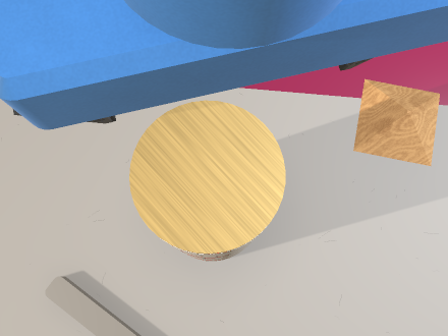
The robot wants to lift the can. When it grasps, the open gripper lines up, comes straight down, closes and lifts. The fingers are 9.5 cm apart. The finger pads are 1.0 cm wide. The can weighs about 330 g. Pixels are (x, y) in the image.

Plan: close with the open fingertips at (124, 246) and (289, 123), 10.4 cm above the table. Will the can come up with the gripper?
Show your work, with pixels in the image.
Way in: clear.
The fingers overlap it by 1.8 cm from their tips.
Width at the pads: 6.5 cm
Once gripped, the pads press on it head-on.
Weight: about 330 g
Center of mass: (210, 197), 0.0 cm horizontally from the middle of where it's gripped
The pads can hold that.
Answer: Yes
